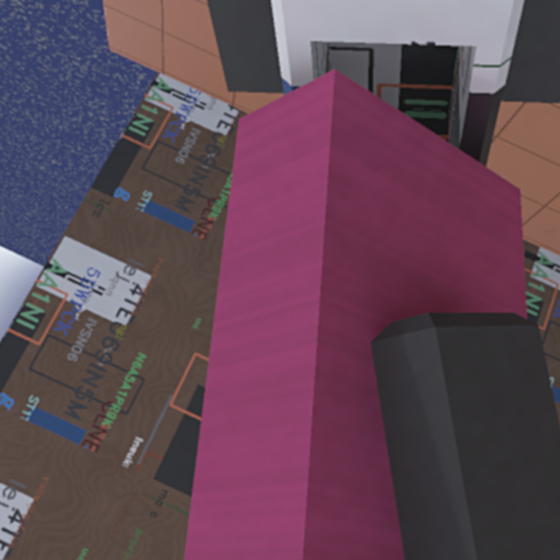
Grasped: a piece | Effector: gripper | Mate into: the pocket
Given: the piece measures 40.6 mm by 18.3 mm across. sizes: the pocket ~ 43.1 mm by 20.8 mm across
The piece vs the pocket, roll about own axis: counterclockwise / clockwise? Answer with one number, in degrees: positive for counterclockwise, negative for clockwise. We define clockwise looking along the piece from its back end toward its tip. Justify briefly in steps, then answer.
Across its tip, its midline runs from (340, 172) to (436, 133)
Matched to the pocket, that would run from (323, 152) to (450, 155)
So it's rolled about 42° counterclockwise
Final answer: 42

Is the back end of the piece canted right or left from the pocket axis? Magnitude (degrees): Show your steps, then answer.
Tip at (386, 153)
50 mm back along its center line: (375, 522)
If it were straight, that would be at (370, 519)
The difference has a component of 5.6 px right
At about 8.61 px/mm, that's 5.6 / 8.61 = 0.7 mm
Its back end leans asin(0.7 / 50) = 1° that way, so its tip points left
Final answer: right, 1°

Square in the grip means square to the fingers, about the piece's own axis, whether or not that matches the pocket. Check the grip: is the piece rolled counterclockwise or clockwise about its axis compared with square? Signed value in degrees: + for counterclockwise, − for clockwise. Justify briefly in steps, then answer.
Across its tip, its midline runs from (340, 172) to (436, 133)
Square in the fingers, that would run from (340, 172) to (436, 133)
So it's rolled about 0°
Final answer: 0

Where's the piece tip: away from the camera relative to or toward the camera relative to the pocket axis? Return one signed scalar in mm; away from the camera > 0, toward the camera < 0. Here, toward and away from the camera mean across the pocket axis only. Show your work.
Tip at (386, 153), pocket at (389, 137)
Gap along the axis ≈ 2.9 mm
Pushed straight in, it lands at (387, 137)
Its miss has a component of 0.2 px toward the camera
Scale that way ≈ 3.74 px/mm
Offset = 0.2 / 3.74 = 0.1 mm
Final answer: -0.1

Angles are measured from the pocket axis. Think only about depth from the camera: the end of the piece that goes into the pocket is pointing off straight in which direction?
Toward the camera

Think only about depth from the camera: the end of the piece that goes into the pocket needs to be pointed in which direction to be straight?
Away from the camera

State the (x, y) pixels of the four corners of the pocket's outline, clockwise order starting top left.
(310, 40), (476, 46), (448, 210), (324, 205)

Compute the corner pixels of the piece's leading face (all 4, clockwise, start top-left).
(239, 116), (335, 66), (520, 187), (425, 219)

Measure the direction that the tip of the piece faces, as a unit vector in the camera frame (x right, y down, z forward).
[0.06, -0.88, 0.48]

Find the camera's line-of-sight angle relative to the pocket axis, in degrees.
57°

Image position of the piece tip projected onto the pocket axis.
(388, 154)
